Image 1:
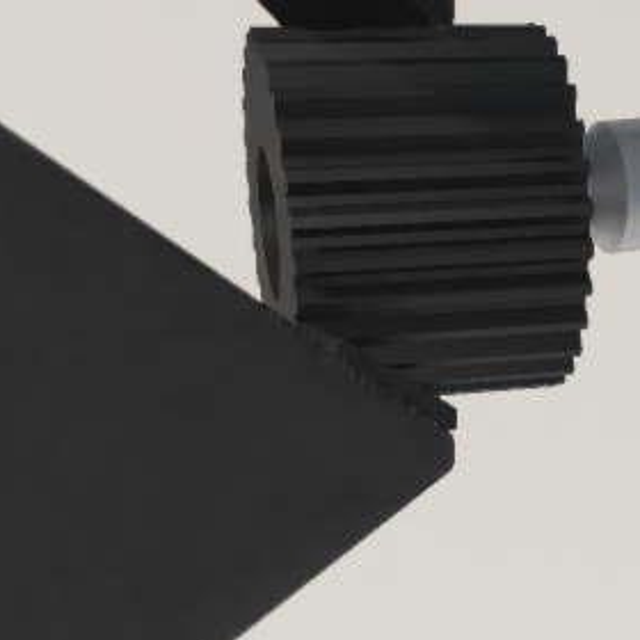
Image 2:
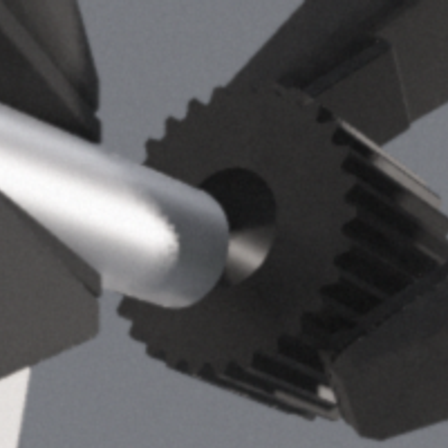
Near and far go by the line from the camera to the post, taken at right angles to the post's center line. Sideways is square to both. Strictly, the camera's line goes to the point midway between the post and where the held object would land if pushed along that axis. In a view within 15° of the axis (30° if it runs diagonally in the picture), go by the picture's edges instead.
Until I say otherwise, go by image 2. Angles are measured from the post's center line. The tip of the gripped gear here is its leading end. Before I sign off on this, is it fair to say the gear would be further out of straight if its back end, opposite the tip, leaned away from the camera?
No

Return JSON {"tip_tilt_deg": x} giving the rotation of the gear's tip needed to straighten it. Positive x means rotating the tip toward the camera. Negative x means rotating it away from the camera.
{"tip_tilt_deg": 2}

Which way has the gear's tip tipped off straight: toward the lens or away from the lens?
Away from the lens, by 2°.

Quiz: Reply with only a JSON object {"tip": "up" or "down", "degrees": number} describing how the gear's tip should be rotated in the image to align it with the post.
{"tip": "down", "degrees": 4}

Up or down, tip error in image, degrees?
Up 4°

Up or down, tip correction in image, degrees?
Down 4°

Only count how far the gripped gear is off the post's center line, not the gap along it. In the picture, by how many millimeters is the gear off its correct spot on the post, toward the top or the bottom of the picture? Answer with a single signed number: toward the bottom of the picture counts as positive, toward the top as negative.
-3.0 mm
